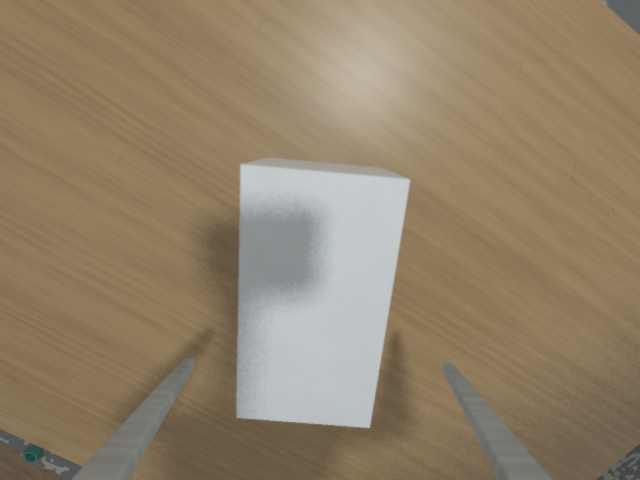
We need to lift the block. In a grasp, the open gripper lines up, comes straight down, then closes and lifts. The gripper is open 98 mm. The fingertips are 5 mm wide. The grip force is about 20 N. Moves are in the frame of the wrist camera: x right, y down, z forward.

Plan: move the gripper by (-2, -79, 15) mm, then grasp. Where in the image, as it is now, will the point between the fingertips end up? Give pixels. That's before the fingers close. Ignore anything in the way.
(313, 172)

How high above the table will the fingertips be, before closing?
28 mm

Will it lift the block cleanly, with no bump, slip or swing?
Yes.
